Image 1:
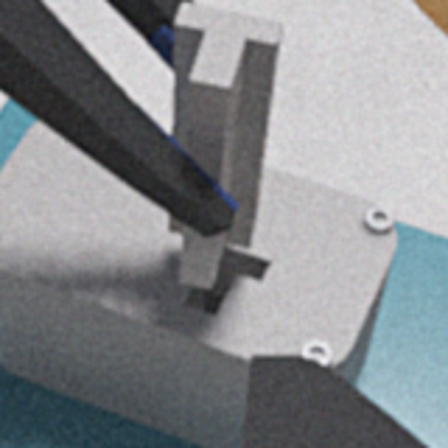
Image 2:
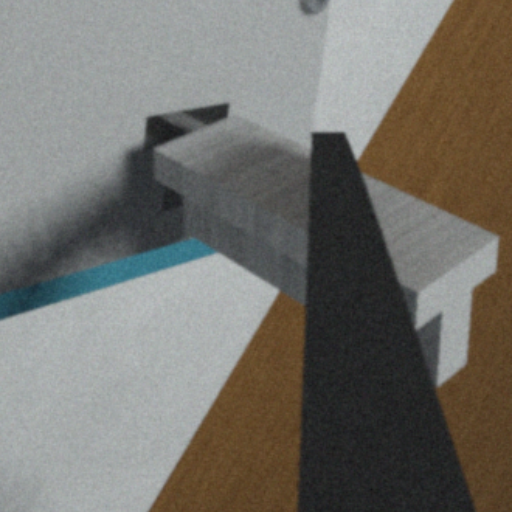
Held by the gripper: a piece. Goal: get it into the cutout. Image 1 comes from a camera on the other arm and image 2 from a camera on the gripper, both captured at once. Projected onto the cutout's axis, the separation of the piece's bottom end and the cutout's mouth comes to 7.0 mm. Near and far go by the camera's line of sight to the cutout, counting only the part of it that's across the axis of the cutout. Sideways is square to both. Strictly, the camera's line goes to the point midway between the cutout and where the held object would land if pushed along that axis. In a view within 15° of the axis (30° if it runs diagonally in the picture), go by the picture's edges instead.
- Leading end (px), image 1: (205, 252)
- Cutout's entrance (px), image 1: (216, 278)
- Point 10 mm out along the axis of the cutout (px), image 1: (218, 246)
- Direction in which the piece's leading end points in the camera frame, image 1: [-0.05, 0.47, 0.88]
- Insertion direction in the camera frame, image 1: [-0.02, 0.47, 0.89]
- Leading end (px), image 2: (197, 178)
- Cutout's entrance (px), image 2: (183, 158)
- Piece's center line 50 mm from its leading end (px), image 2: (451, 318)
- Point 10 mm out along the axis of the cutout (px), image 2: (221, 181)
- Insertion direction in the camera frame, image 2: [-0.68, -0.25, 0.69]
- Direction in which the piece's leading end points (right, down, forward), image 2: [-0.70, -0.24, 0.67]
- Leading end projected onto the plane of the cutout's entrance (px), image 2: (171, 162)
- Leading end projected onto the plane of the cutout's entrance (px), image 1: (204, 275)
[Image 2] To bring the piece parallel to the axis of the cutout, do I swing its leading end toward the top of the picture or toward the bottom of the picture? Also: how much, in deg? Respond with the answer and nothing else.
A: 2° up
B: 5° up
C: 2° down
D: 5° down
A
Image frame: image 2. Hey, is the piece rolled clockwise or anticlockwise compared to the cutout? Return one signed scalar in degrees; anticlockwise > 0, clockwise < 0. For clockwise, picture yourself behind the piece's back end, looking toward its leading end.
10
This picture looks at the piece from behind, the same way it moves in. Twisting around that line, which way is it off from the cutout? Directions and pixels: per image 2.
Counterclockwise.
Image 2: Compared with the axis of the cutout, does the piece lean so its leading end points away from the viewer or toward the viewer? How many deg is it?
Toward, 1°
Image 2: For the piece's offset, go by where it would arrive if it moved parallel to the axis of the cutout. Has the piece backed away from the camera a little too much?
No
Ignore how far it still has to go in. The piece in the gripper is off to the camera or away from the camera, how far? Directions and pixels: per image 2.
To the camera, 2.1 mm.
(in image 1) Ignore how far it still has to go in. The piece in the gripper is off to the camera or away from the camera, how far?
Away from the camera, 0.8 mm.
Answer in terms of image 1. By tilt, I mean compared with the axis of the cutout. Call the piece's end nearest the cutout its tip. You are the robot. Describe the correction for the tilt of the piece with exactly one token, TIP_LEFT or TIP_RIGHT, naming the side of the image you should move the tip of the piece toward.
TIP_RIGHT
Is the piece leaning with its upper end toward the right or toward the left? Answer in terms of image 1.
Its upper end is leaning toward the right.
